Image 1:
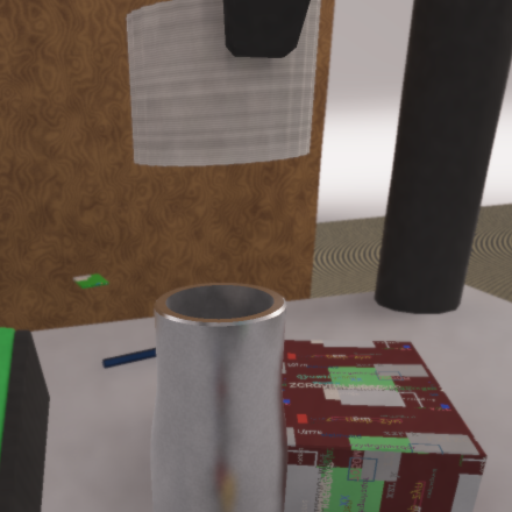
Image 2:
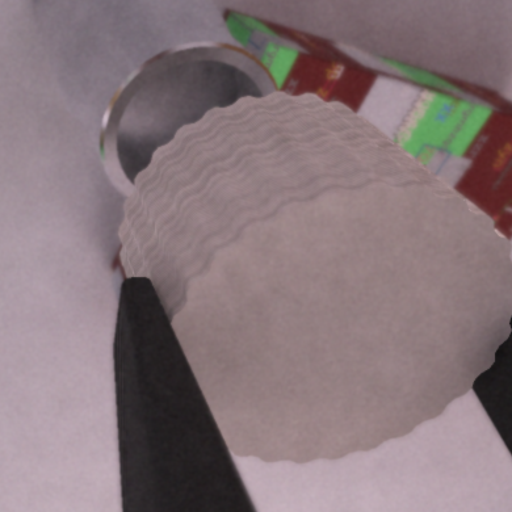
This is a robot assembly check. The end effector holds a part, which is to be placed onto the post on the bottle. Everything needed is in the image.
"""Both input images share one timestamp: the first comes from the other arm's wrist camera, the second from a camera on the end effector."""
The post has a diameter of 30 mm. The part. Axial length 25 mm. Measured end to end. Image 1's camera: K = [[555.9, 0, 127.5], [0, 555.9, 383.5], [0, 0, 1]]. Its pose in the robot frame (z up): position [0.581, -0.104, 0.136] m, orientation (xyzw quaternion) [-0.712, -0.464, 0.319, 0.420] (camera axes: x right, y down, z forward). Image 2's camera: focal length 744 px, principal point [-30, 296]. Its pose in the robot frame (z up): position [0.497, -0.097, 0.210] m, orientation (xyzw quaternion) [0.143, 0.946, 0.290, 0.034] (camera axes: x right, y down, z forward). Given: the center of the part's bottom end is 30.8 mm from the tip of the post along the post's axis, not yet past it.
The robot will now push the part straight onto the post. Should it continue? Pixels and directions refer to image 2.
Yes. It's lined up and straight, so push it straight on.
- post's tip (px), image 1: [219, 300]
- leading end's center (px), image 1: [219, 156]
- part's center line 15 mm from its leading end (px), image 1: [220, 72]
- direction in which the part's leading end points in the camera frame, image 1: [0.06, 0.89, 0.44]
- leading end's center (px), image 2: [253, 223]
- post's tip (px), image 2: [191, 135]
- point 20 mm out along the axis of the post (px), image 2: [228, 188]
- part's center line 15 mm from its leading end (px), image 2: [297, 287]
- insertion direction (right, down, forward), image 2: [-0.02, -0.56, 0.83]
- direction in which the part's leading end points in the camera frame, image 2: [-0.02, -0.56, 0.83]
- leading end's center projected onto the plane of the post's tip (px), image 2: [190, 134]
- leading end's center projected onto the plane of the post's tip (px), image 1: [218, 300]
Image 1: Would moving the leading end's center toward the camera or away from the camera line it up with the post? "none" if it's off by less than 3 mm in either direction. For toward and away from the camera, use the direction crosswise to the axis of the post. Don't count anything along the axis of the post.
none
